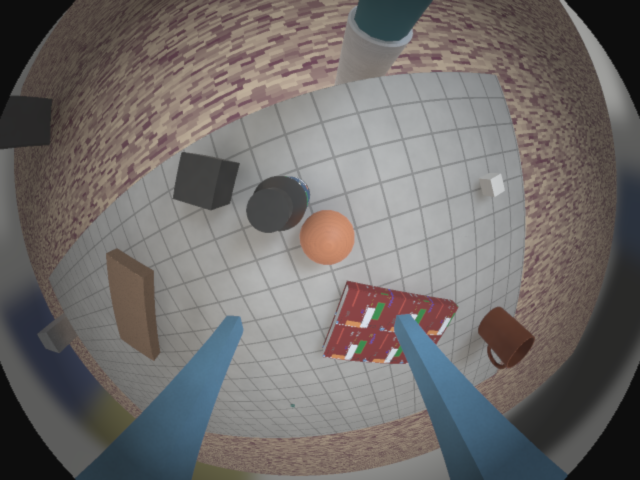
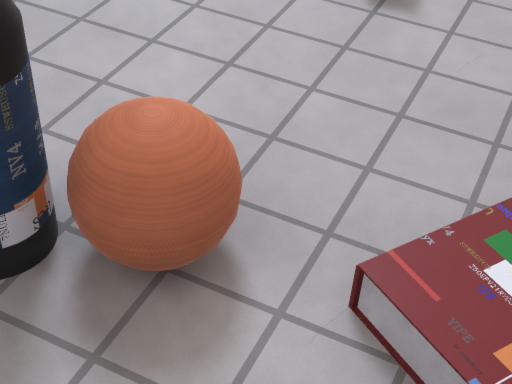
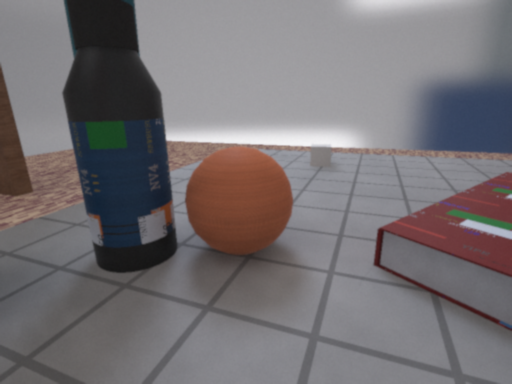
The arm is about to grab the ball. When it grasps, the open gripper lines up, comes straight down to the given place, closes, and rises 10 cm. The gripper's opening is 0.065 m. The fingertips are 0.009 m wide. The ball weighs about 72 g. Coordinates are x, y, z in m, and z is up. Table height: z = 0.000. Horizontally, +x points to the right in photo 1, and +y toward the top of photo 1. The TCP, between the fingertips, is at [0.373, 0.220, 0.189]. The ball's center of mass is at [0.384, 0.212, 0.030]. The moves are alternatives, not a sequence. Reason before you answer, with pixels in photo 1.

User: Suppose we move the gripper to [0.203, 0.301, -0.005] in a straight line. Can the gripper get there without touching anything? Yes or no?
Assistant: Path of the gripper's tip: [318, 326] to [193, 168]
Height above the table: 0.189 m to -0.005 m
After 0.085 m, a finger hits the bottle at [284, 223].
Answer: No

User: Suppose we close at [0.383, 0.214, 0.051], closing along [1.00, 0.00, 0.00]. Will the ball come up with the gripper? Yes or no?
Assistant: Open fingertips: [295, 241] and [358, 241]
Their height above the table: 0.051 m
Way in: clear.
The fingers overlap it by 0.010 m from their tips.
They meet a corner or a slope.
That's too steep for friction to hold.
Answer: No
